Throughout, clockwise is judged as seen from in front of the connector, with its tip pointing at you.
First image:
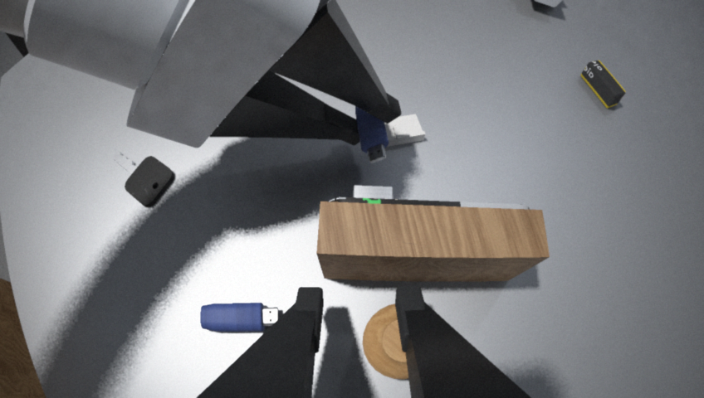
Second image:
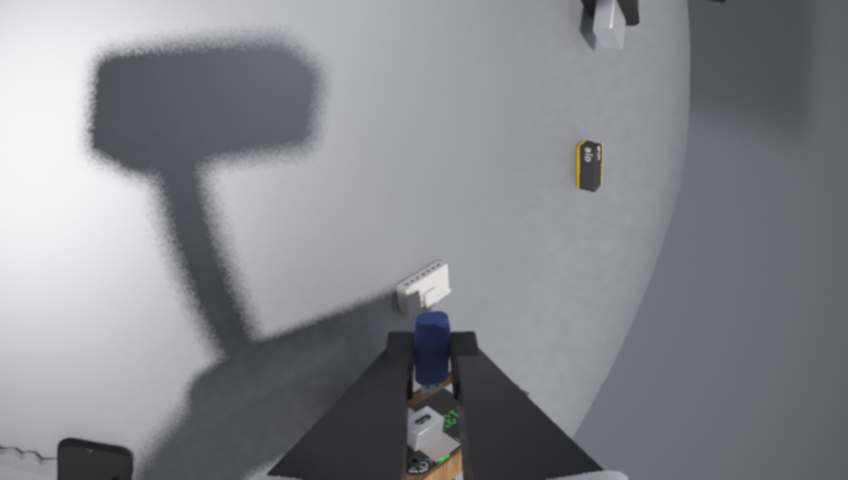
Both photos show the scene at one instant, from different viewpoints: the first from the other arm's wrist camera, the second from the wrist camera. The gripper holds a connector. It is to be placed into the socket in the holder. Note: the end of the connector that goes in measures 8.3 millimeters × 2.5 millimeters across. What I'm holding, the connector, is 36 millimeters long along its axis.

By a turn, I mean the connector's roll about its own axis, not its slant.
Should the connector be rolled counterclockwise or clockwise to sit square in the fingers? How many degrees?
16 degrees counterclockwise
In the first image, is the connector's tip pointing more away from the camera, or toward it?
toward
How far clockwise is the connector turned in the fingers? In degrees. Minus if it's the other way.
16
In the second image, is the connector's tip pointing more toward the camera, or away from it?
away
